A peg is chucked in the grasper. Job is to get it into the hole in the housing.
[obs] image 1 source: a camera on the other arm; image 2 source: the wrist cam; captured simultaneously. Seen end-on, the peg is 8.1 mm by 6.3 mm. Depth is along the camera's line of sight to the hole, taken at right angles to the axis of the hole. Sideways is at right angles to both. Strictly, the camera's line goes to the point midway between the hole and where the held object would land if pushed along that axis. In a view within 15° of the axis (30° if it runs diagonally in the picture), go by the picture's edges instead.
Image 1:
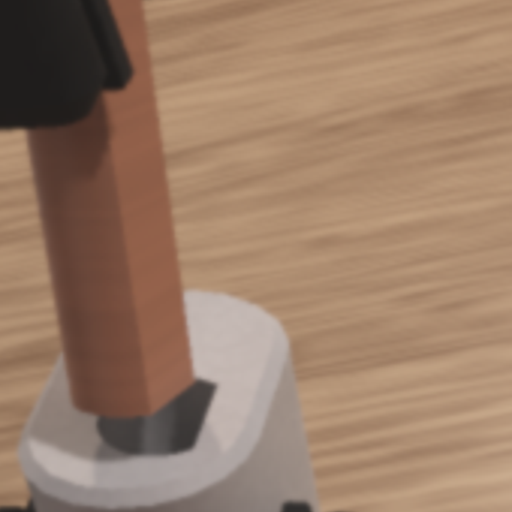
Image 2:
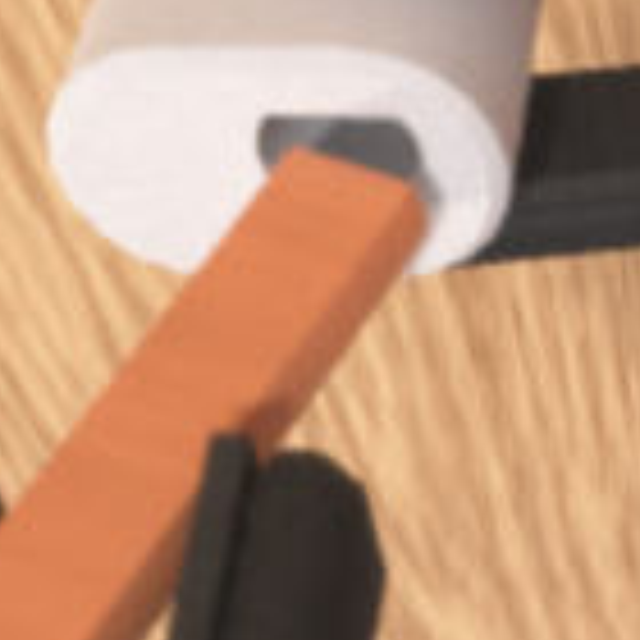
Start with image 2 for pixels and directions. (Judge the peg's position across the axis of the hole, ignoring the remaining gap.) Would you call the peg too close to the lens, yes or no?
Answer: No
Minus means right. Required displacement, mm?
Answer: 1.2 mm
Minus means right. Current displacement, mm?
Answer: -1.2 mm
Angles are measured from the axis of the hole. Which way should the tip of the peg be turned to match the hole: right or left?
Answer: Left
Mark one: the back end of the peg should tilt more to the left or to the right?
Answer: right
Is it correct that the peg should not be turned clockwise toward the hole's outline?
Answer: Yes
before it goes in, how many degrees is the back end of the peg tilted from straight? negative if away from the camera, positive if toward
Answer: -7.4°
